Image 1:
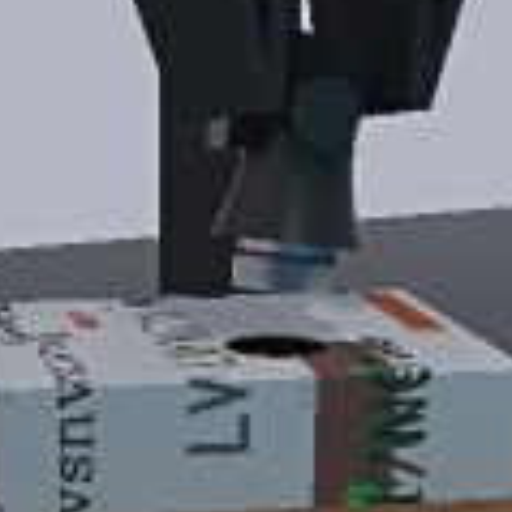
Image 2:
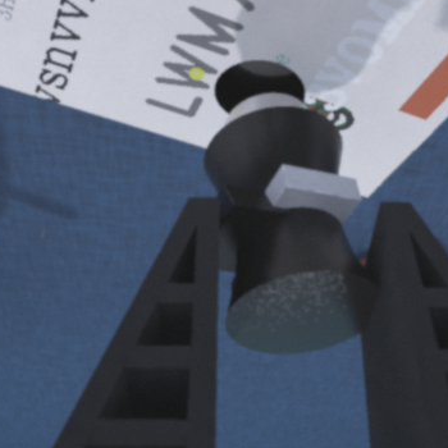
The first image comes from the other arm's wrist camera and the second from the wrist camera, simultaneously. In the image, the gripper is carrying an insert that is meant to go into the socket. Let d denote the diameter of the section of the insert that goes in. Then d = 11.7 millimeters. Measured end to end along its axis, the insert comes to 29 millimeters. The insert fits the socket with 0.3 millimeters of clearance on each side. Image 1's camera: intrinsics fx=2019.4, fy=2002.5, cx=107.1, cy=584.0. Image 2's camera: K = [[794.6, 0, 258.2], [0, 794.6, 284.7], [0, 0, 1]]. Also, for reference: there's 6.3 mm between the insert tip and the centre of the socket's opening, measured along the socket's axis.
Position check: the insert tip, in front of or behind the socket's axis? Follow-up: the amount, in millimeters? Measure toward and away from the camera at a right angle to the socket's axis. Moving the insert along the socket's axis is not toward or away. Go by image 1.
behind, 1.6 mm
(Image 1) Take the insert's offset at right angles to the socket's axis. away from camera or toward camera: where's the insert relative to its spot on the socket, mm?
away from camera, 1.6 mm
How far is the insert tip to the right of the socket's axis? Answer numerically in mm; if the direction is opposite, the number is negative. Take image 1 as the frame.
0.4
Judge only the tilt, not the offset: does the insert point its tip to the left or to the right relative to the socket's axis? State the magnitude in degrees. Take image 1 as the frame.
left, 5.9°
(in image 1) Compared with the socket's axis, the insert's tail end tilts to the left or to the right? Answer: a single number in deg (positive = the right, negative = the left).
5.9
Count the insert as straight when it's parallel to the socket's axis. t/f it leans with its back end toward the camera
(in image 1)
false
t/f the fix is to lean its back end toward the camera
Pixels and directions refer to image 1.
true
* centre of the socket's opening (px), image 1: (275, 346)
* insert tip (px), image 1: (280, 291)
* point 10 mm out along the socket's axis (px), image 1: (277, 262)
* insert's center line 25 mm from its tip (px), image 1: (308, 74)
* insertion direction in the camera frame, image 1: [0.00, 0.94, 0.33]
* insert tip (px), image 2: (267, 124)
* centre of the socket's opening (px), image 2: (259, 93)
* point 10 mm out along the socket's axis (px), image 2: (256, 151)
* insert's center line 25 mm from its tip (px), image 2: (298, 285)
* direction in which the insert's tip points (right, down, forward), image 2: [-0.13, -0.84, 0.53]
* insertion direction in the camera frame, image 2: [0.04, -0.87, 0.49]
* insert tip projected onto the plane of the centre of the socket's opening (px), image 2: (269, 88)
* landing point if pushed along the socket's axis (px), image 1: (278, 343)
